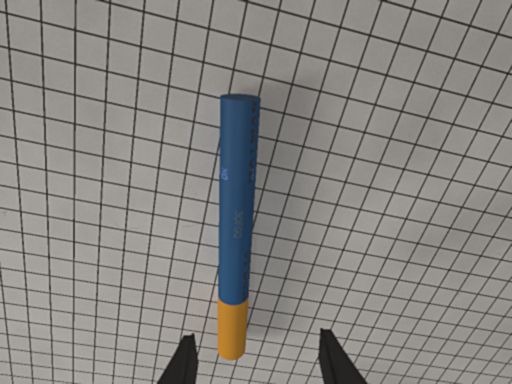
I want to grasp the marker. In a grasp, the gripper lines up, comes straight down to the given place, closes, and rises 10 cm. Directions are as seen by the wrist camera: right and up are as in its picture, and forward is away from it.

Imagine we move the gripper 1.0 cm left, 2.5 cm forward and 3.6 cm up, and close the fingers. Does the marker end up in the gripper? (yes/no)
no

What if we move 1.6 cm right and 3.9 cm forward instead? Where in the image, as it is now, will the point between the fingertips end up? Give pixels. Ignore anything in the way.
(290, 309)

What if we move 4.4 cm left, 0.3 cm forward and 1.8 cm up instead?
(144, 293)

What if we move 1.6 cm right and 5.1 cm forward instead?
(287, 301)

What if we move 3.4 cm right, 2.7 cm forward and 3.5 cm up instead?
(331, 242)

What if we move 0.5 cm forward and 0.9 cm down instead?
(257, 362)

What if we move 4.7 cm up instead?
(257, 221)

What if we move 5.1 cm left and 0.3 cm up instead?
(121, 338)
